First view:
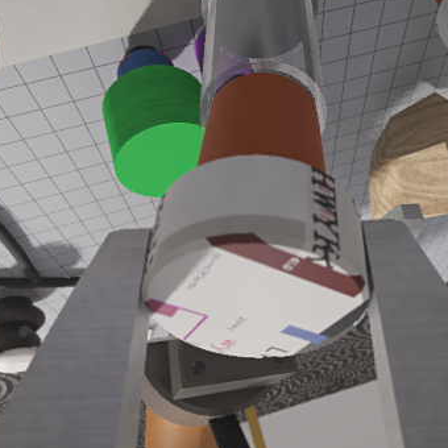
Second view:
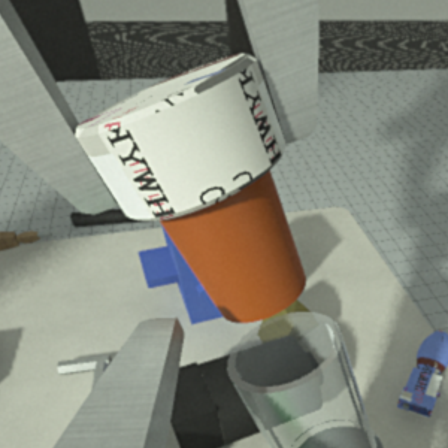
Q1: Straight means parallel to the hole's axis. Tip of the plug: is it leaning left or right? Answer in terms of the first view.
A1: Right.
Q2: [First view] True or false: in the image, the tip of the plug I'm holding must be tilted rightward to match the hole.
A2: False
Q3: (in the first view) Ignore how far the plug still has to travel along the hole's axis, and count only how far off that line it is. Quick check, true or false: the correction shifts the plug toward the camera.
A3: False
